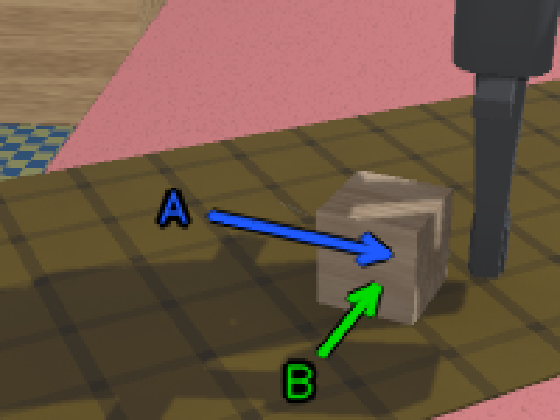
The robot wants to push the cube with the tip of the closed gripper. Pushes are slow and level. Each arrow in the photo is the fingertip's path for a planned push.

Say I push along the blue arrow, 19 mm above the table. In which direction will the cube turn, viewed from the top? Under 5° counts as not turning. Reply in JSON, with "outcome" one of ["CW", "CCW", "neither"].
{"outcome": "CCW"}
